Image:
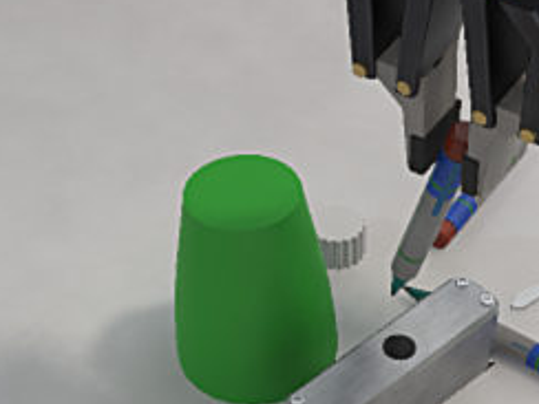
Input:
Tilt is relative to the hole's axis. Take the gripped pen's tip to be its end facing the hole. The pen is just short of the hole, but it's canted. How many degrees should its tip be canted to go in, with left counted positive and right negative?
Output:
-11°
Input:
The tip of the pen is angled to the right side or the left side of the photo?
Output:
It is angled to the left side.
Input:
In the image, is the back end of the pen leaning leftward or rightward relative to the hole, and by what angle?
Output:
Rightward, 11°
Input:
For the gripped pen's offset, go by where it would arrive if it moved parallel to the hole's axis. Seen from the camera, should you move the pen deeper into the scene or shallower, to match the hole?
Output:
Shallower
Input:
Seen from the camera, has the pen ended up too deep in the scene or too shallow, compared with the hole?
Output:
Too deep
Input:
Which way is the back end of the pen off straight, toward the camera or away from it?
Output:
Toward the camera, by 8°.
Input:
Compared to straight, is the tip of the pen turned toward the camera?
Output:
No
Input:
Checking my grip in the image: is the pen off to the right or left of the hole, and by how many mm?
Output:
Left, 4.5 mm
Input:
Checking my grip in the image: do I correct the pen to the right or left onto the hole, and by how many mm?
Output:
Right, 4.5 mm
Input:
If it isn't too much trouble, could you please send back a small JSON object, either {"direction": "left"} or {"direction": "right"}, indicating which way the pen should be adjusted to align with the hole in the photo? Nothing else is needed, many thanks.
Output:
{"direction": "right"}
